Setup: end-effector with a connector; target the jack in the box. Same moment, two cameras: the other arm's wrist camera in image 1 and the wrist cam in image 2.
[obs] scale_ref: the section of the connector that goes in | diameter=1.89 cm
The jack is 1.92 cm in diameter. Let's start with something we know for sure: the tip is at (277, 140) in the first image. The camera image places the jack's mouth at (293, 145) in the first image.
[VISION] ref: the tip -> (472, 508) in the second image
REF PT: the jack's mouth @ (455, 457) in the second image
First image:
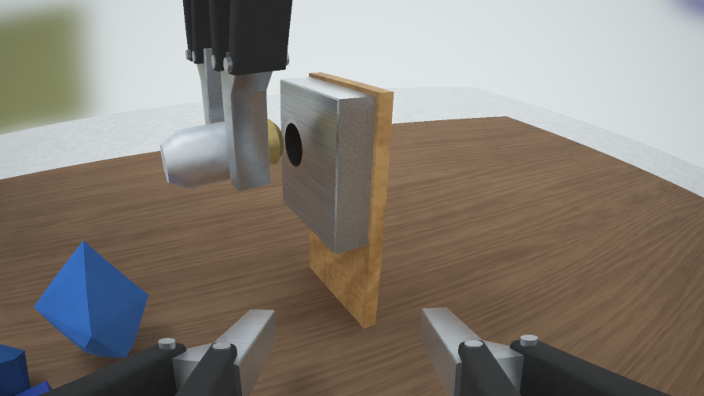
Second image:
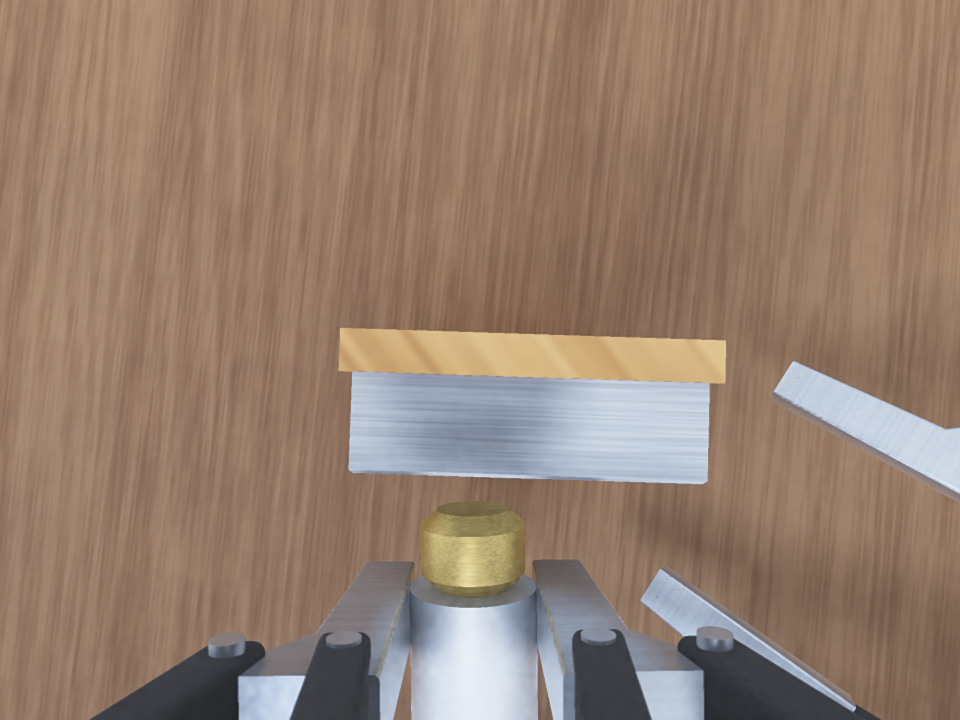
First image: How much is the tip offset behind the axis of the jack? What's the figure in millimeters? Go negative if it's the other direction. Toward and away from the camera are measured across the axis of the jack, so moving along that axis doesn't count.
-4.6

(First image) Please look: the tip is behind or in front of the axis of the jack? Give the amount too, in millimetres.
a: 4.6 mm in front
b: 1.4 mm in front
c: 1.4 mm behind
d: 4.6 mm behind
a

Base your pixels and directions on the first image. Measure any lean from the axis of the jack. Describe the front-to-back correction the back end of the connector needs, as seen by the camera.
Leaning away from the camera

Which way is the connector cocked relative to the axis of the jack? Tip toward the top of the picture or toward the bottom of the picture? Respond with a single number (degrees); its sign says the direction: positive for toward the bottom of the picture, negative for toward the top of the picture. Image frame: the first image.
-3

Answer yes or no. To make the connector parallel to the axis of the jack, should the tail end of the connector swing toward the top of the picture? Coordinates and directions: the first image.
yes

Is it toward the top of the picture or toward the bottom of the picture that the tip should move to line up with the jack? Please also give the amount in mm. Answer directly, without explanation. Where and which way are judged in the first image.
down, 3.0 mm

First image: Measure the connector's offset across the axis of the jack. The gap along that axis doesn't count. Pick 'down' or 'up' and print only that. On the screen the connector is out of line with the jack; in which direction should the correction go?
down

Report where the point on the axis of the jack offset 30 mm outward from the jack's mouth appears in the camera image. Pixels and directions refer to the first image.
(225, 155)

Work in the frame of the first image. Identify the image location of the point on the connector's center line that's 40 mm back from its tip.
(182, 159)

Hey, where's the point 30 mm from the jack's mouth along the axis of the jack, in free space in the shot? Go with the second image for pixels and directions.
(450, 618)

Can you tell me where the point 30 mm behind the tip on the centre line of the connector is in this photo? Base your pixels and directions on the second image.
(474, 673)

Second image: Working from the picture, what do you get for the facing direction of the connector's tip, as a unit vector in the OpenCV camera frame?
[-0.01, -1.00, 0.00]

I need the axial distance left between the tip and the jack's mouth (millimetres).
8.7 mm

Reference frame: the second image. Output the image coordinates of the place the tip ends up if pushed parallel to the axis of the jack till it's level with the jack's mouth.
(473, 460)

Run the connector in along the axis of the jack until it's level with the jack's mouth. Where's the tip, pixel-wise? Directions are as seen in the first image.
(296, 137)
